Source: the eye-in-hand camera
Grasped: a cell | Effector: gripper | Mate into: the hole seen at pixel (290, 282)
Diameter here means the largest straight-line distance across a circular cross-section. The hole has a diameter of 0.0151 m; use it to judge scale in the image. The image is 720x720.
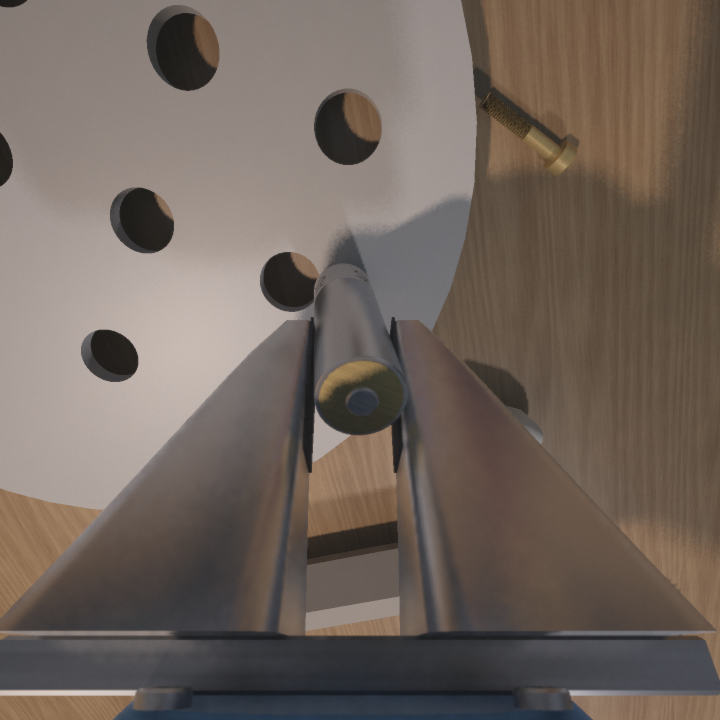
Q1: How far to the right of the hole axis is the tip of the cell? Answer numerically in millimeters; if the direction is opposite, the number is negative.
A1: 13.3
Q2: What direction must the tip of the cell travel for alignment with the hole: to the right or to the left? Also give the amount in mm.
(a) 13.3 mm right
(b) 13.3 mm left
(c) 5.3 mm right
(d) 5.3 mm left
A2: b
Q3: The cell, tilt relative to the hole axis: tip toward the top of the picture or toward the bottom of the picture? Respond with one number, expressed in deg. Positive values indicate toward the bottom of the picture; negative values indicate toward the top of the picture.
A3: -5.8
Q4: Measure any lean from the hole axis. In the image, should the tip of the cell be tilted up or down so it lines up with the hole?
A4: down
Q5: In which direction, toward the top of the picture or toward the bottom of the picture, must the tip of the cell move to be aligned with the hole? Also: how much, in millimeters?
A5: Up, 1.8 mm
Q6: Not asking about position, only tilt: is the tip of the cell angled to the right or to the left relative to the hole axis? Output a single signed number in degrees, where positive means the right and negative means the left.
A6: -4.3
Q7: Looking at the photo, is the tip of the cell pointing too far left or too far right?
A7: It's pointing too far left.
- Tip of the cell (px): (342, 291)
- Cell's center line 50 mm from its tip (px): (361, 398)
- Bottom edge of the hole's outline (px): (291, 311)
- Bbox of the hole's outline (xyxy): [259, 251, 320, 311]
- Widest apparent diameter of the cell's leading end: 57 px
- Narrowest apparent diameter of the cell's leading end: 55 px
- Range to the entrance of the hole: 11.7 cm
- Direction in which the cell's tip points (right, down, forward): [-0.08, -0.47, 0.88]
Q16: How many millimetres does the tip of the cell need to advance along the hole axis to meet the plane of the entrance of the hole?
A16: Hard to tell from nearly end-on: probably 0 to 9 mm. A side view would help.
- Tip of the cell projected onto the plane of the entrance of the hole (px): (343, 289)
